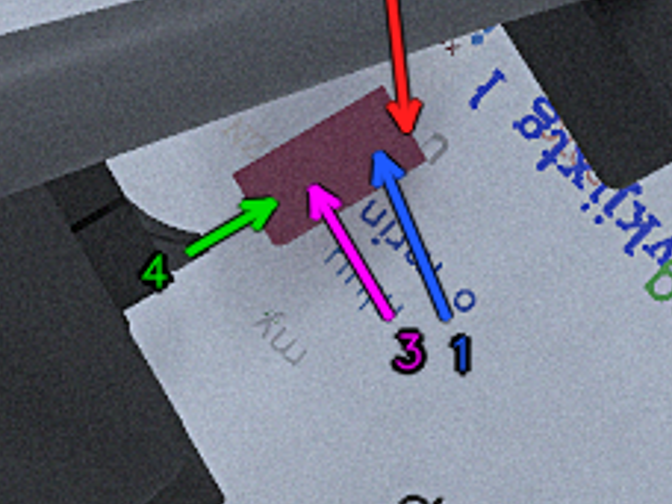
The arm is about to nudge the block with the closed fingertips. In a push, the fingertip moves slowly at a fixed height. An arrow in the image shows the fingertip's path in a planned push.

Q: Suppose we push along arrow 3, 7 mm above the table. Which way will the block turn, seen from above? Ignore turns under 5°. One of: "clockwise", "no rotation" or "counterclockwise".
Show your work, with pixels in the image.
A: The push goes from [388, 315] to [314, 189].
In the image, it goes mostly up.
The center of mass is at [332, 167].
The push's line passes left of the center of mass.
Pushing up, left of the center of mass, turns it clockwise.
Answer: clockwise
